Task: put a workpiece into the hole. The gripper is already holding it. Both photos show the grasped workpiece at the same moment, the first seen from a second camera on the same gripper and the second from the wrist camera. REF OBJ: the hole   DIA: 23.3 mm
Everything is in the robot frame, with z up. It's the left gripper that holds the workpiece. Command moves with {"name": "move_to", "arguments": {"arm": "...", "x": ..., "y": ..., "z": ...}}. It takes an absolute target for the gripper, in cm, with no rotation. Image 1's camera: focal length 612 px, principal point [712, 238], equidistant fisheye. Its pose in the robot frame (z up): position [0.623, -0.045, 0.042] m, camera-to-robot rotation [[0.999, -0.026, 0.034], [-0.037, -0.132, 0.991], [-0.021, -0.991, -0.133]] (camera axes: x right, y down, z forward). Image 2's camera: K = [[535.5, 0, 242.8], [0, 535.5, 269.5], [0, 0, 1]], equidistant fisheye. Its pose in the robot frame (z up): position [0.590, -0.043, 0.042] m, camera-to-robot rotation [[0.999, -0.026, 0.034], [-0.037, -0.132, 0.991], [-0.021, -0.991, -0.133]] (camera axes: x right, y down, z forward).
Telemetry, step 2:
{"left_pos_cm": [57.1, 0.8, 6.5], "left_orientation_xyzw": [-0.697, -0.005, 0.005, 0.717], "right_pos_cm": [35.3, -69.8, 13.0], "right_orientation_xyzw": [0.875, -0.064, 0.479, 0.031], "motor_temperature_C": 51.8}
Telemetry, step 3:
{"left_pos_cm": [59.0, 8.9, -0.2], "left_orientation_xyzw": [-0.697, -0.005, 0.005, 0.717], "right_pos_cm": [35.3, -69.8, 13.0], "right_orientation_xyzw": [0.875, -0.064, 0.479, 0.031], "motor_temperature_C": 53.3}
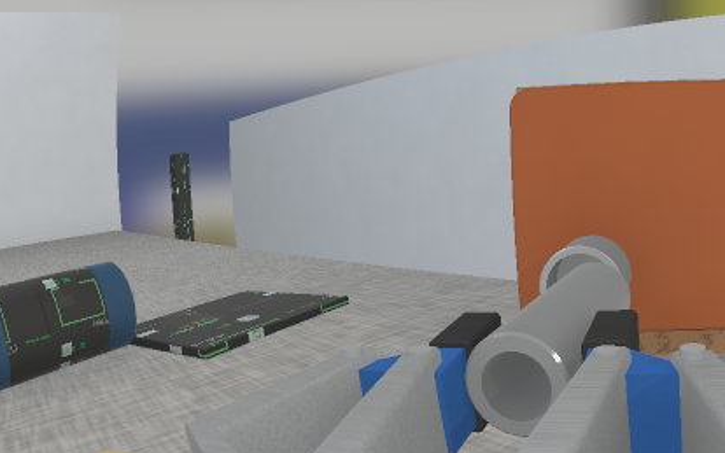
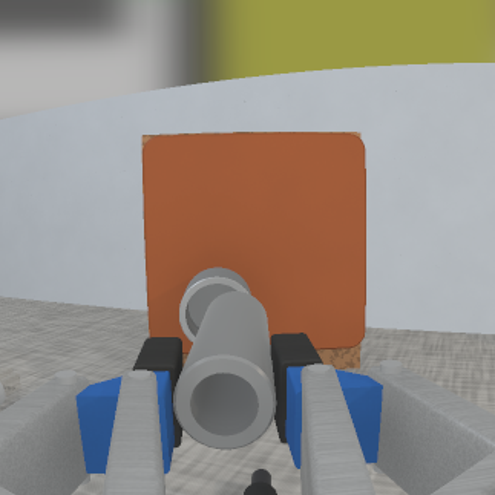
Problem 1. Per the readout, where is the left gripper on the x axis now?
59.0
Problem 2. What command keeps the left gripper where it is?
{"name": "move_to", "arguments": {"arm": "left", "x": 59.0, "y": 8.9, "z": -0.2}}
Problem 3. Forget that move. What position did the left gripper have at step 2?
[57.1, 0.8, 6.5]
